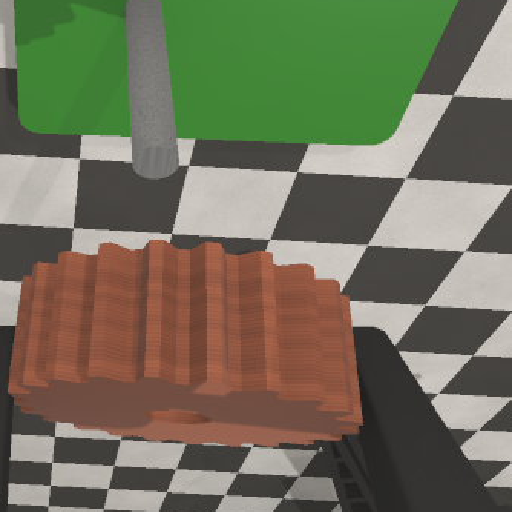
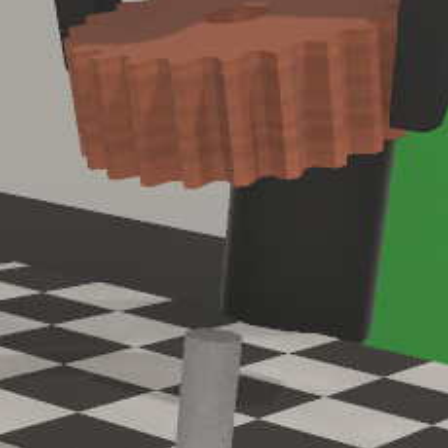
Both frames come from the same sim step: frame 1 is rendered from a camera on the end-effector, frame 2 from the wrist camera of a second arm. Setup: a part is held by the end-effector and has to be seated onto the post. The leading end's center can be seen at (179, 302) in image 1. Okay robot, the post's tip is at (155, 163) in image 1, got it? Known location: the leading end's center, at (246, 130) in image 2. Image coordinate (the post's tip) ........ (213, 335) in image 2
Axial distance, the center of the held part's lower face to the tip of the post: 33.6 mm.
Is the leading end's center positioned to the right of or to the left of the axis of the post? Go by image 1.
right
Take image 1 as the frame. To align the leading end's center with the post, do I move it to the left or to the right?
left
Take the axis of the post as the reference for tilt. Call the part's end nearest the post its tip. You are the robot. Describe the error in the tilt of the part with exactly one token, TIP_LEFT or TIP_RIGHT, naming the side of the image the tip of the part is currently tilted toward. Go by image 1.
TIP_RIGHT
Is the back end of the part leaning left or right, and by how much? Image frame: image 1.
Left, 6.1°
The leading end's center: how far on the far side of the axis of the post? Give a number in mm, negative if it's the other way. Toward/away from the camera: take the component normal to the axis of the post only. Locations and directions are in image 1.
-0.9
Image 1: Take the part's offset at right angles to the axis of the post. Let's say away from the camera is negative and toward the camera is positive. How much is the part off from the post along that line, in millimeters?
+0.9 mm
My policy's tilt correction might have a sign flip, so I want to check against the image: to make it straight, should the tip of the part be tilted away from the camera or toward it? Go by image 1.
The tip should be tilted away from the camera.
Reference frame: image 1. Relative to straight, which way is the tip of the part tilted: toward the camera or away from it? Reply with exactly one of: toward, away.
toward
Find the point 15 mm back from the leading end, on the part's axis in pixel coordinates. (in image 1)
(177, 396)
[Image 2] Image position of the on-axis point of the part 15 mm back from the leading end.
(237, 34)
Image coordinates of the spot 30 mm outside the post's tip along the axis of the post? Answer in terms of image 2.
(230, 152)
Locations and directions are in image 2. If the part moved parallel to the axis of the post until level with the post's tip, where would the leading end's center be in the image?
(226, 336)
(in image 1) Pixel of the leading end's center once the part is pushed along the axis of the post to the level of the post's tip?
(165, 159)
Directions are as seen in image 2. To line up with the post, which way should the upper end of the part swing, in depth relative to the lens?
Away from the lens
